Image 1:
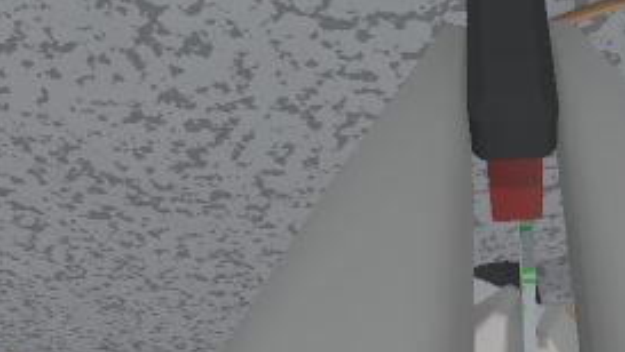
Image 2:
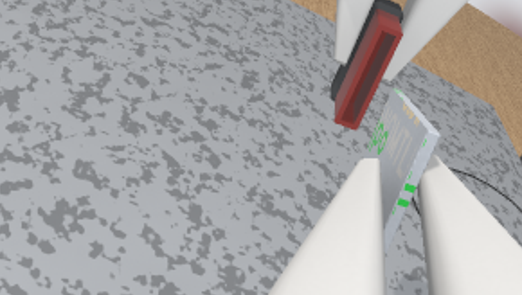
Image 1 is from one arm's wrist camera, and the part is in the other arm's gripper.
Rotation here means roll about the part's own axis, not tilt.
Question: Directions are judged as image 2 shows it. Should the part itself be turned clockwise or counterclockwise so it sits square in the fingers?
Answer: counterclockwise
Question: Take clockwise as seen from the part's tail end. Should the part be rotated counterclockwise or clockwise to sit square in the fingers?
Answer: counterclockwise
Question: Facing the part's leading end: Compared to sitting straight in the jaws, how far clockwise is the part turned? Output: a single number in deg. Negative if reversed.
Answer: -27
